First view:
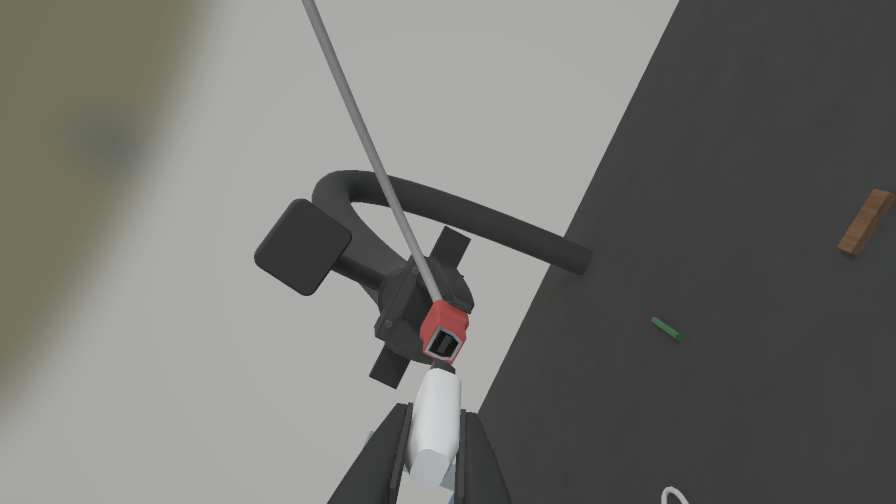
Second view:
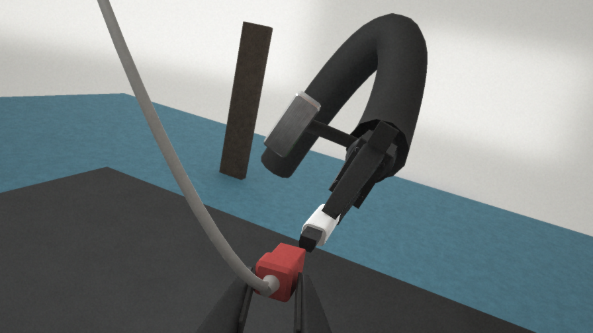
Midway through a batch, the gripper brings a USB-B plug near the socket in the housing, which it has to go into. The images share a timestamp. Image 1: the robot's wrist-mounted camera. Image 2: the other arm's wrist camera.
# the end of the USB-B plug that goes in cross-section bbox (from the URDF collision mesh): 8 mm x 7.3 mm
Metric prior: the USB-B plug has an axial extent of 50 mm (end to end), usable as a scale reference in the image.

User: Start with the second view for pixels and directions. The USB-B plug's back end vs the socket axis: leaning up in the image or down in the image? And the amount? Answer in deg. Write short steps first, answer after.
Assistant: Tip at [306, 244]
30 mm back along its center line: [322, 222]
If it were straight, that would be at [321, 224]
The difference has a component of 2.1 px up in the image
At about 1.76 px/mm, that's 2.1 / 1.76 = 1.2 mm
Its back end leans asin(1.2 / 30) = 2° that way, so its tip points down in the image
So: Up, 2 degrees
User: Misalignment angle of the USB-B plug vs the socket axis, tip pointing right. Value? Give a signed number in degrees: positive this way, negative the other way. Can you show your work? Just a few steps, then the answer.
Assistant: Tip at [306, 244]
30 mm back along its center line: [322, 222]
If it were straight, that would be at [321, 224]
The difference has a component of 1.3 px right
At about 1.8 px/mm, that's 1.3 / 1.8 = 0.7 mm
Its back end leans asin(0.7 / 30) = 1° that way, so its tip points left
So: -1
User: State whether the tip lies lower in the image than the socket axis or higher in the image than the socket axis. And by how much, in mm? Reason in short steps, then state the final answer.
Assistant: Tip at [306, 244], socket at [291, 257]
Gap along the axis ≈ 17.5 mm
Pushed straight in, it lands at [295, 258]
Its miss has a component of 0.6 px down in the image
Scale that way ≈ 2.2 px/mm
Offset = 0.6 / 2.2 = 0.3 mm
So: Lower, 0.3 mm
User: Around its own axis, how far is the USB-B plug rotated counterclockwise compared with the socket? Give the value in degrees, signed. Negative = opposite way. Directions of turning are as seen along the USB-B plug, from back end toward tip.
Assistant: 5
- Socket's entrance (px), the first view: [444, 345]
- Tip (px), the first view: [441, 372]
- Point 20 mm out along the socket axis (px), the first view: [444, 370]
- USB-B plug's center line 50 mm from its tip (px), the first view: [429, 468]
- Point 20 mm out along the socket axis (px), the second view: [303, 241]
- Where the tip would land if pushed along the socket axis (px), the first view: [441, 350]
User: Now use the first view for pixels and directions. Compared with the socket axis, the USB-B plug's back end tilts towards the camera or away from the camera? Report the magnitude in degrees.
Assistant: 0 degrees
